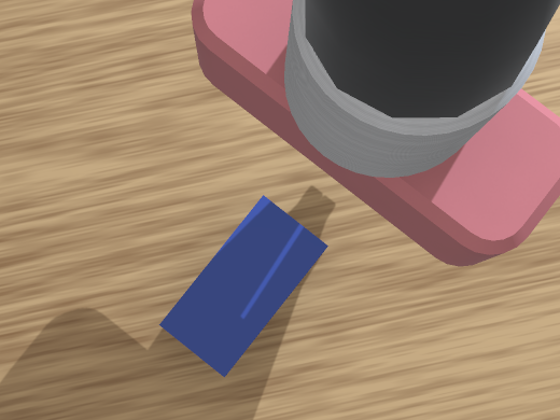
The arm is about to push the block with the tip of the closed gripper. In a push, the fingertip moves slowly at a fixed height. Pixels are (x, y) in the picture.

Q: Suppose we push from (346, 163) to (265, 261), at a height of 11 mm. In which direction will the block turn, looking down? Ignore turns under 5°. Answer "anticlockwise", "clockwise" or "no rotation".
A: no rotation

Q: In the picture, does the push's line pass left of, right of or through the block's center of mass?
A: Through it

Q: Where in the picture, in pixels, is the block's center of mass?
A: (244, 287)
